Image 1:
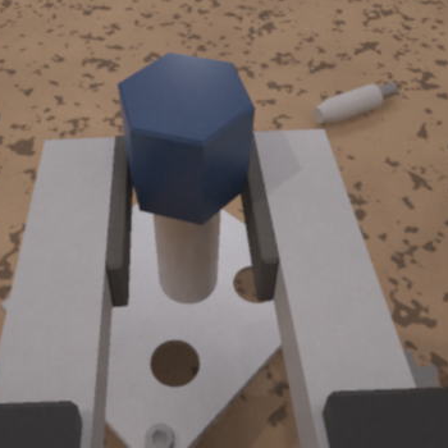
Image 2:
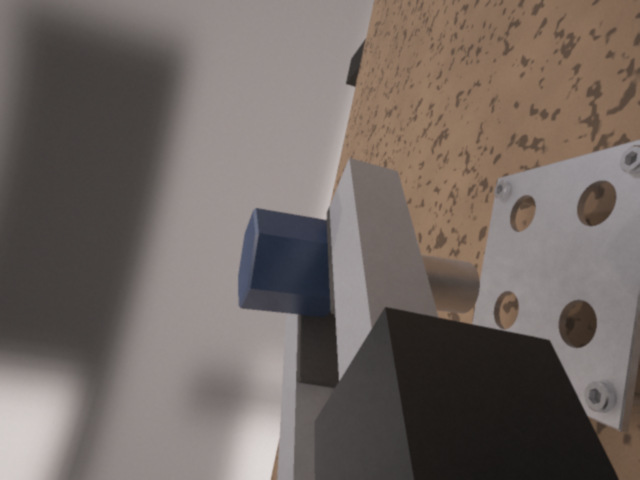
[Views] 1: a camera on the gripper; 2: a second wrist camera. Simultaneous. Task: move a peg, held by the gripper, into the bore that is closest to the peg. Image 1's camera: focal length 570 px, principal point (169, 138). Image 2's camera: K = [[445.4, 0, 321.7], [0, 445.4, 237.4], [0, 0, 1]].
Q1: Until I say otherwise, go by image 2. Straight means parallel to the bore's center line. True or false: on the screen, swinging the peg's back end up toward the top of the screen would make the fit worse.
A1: False
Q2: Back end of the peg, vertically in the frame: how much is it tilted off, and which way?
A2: 4.0°, down
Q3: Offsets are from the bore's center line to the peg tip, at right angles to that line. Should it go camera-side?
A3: No.
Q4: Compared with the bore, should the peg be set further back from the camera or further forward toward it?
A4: Further back
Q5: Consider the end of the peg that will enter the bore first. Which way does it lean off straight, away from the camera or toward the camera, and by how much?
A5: Away from the camera, 4.2°
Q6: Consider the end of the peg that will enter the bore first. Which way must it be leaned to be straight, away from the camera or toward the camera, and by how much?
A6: Toward the camera, 4.2°
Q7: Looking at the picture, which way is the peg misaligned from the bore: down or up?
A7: Up
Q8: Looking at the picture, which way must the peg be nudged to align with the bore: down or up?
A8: Down
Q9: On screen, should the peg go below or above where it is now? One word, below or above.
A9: below
